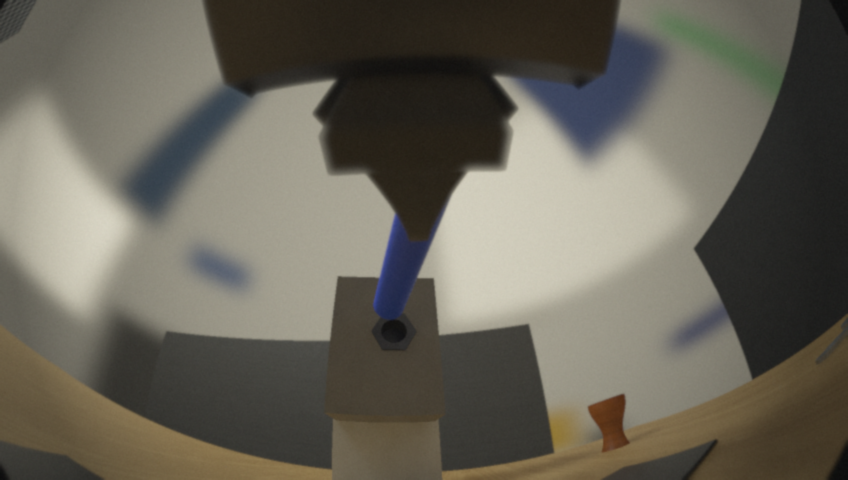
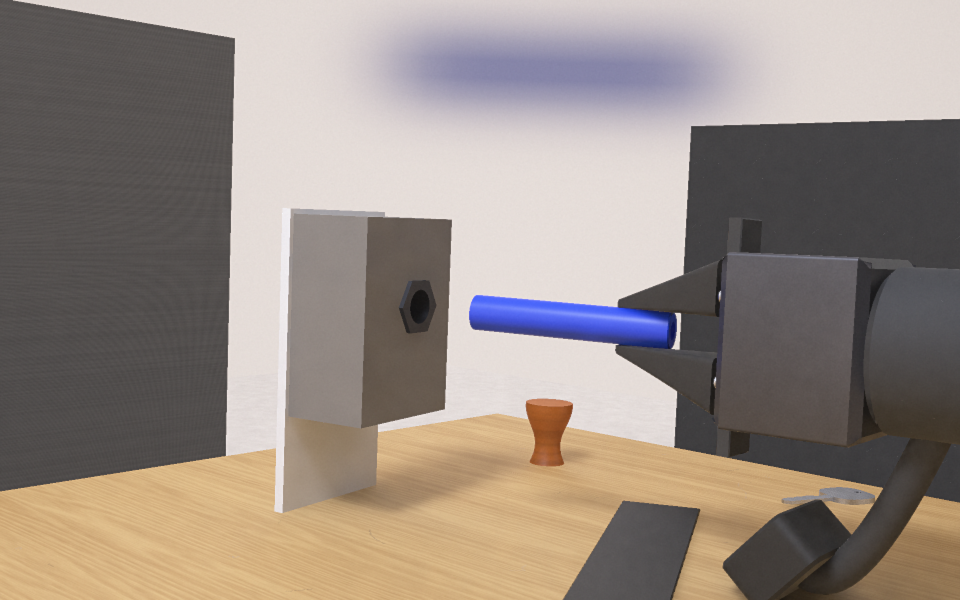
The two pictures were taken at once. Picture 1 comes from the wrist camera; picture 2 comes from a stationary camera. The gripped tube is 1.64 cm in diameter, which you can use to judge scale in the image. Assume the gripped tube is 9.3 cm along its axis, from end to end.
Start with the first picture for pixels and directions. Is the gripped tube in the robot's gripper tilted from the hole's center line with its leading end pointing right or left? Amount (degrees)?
Left, 8.2°

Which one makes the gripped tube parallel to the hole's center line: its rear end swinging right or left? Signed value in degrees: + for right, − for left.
-8.2

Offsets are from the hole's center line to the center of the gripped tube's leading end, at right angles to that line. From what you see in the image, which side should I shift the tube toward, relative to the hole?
The right

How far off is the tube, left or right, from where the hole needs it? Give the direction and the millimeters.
3.4 mm left

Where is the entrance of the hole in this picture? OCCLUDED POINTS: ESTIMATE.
(394, 330)

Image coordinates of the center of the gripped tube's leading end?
(388, 305)

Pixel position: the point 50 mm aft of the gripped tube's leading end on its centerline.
(407, 249)

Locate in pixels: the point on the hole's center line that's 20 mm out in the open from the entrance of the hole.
(394, 317)

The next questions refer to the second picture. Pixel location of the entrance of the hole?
(420, 306)

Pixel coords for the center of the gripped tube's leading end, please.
(476, 312)

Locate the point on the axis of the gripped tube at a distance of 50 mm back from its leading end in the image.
(578, 321)

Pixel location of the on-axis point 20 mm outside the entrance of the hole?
(454, 309)

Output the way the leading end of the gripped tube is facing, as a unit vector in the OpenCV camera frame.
[-0.91, -0.08, 0.40]

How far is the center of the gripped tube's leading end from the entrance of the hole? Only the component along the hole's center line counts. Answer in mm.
34.0 mm

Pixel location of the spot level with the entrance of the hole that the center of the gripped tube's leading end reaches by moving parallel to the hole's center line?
(416, 306)

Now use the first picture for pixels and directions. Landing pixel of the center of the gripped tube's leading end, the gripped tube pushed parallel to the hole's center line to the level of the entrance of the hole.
(388, 330)
